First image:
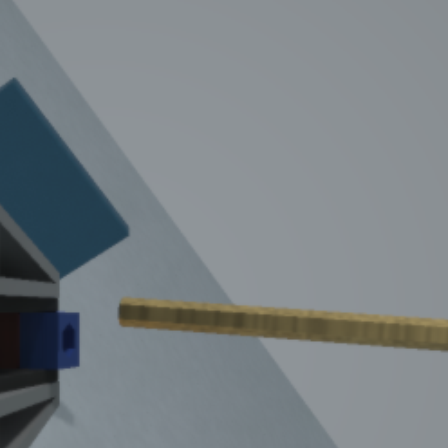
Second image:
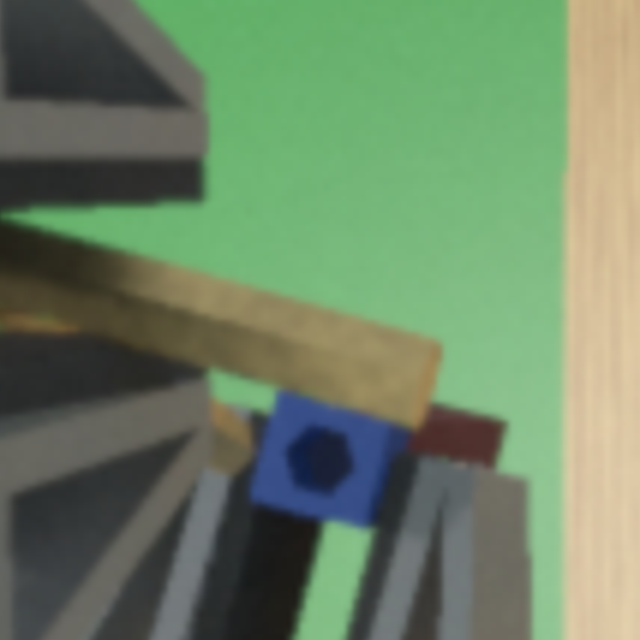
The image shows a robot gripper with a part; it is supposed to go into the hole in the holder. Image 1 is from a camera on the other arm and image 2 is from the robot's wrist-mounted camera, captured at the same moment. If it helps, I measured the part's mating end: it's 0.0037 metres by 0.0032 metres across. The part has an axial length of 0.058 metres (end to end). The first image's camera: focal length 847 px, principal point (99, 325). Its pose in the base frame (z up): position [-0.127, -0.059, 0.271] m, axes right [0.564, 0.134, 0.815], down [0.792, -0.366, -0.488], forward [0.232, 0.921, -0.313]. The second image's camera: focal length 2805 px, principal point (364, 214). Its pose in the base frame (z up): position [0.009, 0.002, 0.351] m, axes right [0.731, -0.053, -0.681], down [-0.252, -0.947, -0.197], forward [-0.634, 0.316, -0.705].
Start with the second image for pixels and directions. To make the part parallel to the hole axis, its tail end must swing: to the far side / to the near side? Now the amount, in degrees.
6.6° to the far side
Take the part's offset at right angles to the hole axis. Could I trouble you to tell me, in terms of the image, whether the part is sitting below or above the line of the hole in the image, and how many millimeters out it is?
Above, 1.1 mm
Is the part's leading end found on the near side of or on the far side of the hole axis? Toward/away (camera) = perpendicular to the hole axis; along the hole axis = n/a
far side
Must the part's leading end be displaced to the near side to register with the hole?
yes
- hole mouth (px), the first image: (69, 340)
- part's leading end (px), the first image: (120, 311)
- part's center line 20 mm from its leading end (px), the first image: (281, 323)
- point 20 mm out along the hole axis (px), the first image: (220, 342)
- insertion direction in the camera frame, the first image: [-0.93, -0.01, 0.38]
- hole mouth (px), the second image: (319, 460)
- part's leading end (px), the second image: (225, 445)
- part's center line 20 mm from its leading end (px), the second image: (148, 391)
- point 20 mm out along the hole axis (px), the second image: (216, 465)
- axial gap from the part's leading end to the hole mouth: 7.1 mm
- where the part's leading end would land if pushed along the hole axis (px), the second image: (261, 444)
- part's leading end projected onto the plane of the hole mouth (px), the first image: (69, 311)
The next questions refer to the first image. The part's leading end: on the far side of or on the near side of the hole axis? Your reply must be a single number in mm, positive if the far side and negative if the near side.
-0.1
